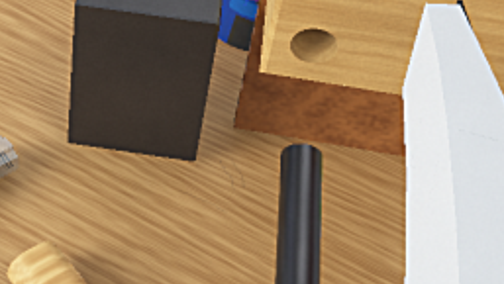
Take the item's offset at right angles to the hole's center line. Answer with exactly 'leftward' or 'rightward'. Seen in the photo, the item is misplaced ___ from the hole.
leftward
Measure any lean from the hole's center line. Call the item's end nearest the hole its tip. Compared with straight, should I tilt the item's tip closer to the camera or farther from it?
Farther from the camera.
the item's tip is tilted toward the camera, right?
yes
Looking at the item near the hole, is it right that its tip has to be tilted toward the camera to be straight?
No
